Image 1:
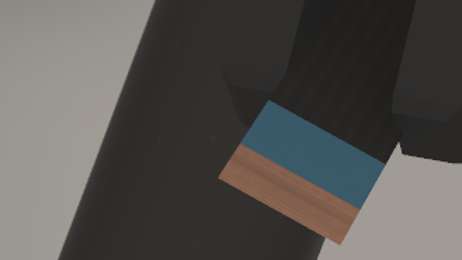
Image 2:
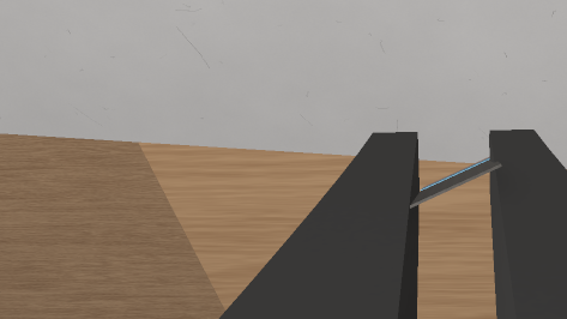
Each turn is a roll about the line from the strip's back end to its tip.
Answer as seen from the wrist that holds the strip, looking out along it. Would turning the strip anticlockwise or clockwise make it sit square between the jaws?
Clockwise
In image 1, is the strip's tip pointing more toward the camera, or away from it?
Toward
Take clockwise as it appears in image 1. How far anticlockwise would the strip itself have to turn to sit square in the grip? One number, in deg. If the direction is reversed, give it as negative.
23.2
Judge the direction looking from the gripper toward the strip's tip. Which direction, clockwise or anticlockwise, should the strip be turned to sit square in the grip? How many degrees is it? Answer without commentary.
23.2 deg clockwise
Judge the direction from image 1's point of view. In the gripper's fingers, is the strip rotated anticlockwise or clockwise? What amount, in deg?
23.2 deg clockwise
